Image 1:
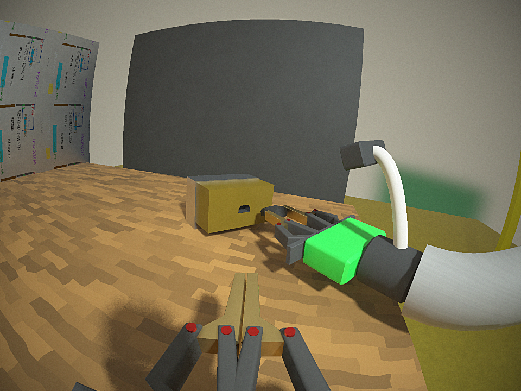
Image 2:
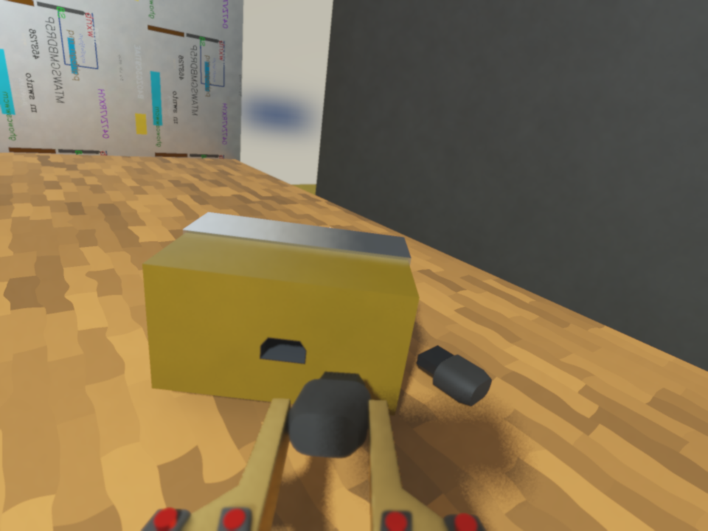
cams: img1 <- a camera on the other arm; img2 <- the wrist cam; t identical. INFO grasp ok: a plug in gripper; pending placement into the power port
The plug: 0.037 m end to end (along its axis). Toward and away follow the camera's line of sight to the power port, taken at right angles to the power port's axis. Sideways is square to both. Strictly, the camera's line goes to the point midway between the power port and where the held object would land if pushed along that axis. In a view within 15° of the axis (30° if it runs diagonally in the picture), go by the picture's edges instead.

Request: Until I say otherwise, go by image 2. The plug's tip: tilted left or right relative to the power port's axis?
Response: Right
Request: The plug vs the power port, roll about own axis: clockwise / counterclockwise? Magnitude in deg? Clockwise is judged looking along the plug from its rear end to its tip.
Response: Counterclockwise, 7 degrees
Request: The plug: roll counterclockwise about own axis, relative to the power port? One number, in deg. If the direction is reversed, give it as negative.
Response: 7
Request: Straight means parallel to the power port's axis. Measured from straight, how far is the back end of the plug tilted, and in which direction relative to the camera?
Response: 14°, toward the camera
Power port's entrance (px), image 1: (244, 208)
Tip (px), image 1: (265, 210)
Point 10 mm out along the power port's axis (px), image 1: (248, 211)
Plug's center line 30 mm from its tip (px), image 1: (278, 212)
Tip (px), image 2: (341, 385)
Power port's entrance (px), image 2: (283, 350)
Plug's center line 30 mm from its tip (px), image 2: (327, 423)
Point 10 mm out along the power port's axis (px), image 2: (278, 364)
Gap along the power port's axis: 18 mm
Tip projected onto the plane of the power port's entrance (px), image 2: (343, 357)
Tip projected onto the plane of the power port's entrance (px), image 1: (258, 206)
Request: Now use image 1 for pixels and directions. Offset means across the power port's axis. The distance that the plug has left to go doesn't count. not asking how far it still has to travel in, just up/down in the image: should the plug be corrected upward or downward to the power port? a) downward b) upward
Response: a
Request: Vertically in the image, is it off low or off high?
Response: High
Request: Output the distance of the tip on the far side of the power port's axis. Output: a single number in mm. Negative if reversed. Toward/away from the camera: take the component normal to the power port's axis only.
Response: 23
